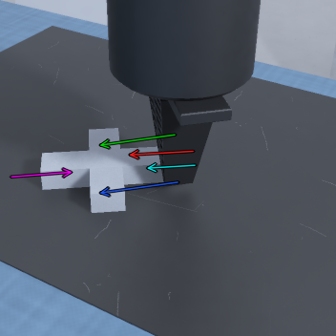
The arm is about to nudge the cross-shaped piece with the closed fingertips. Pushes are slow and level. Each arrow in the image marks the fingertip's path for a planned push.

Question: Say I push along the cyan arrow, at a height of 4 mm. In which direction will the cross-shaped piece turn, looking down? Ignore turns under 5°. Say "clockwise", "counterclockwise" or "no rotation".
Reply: no rotation

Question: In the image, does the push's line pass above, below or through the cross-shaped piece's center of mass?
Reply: Through it

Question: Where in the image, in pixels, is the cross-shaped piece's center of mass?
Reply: (105, 167)

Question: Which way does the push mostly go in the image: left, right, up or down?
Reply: left
